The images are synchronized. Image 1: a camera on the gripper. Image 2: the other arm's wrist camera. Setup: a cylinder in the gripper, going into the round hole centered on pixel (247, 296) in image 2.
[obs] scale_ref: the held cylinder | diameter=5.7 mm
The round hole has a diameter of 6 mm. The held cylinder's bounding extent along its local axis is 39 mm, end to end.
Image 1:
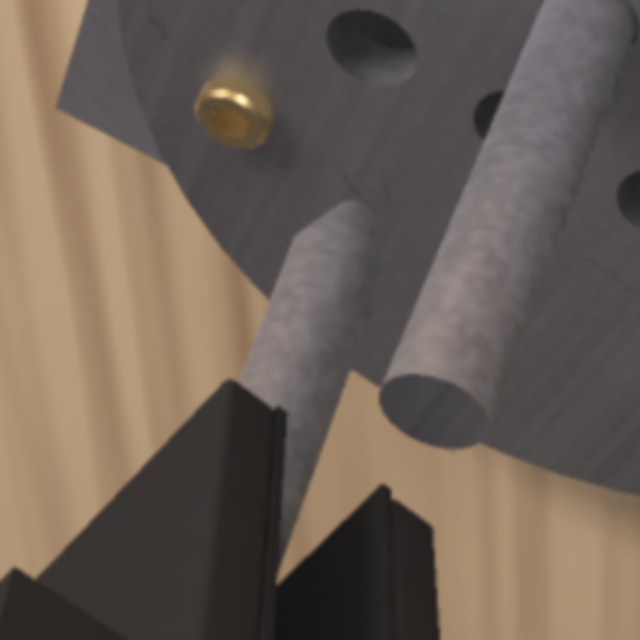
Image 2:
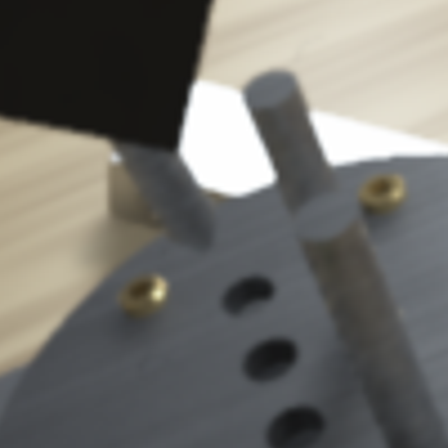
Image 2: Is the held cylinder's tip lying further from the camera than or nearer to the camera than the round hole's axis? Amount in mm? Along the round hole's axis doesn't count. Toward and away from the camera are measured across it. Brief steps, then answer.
Image 2: leading end at [205, 244], round hole at [247, 296]
Image 1: leading end at [355, 212], round hole at [371, 48]
Let g be the gap along the axis, d the offset away from image 2's camera, and s the offset to the right in image 2
s ≈ -1.8 mm
In image 2 it looks 6.4 mm out along the axis: 0.77 g + 0.63 d = 6.4
In image 1 it looks 3.4 mm across the axis (right is positive): -1.0 d - 0.05 s = 3.4
Solving: g = 11.0 mm, d = -3.3 mm
=> Nearer, 3.3 mm
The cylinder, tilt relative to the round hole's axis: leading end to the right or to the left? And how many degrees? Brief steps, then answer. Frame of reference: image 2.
Leading end at [205, 244]
10 mm back along its center line: [164, 177]
If it were straight, that would be at [171, 170]
The difference has a component of 8.8 px to the left
At about 10.14 px/mm, that's 8.8 / 10.14 = 0.9 mm
Its rear end leans asin(0.9 / 10) = 5° that way, so its leading end points to the right
=> Right, 5°
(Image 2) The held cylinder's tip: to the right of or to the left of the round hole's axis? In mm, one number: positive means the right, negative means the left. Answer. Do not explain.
-1.8
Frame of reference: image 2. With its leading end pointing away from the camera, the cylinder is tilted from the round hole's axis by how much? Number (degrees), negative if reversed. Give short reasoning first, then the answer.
Leading end at [205, 244]
10 mm back along its center line: [164, 177]
If it were straight, that would be at [171, 170]
The difference has a component of 3.6 px nearer to the camera
At about 5.86 px/mm, that's 3.6 / 5.86 = 0.6 mm
Its rear end leans asin(0.6 / 10) = 3° that way, so its leading end points further from the camera
=> +3
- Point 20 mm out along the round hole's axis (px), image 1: [257, 280]
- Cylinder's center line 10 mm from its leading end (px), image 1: [305, 348]
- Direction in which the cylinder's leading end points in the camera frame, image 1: [0.27, -0.84, 0.46]
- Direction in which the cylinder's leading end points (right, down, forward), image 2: [0.41, 0.76, 0.50]
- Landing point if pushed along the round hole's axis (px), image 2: [241, 322]
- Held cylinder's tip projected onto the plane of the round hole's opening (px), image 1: [412, 90]
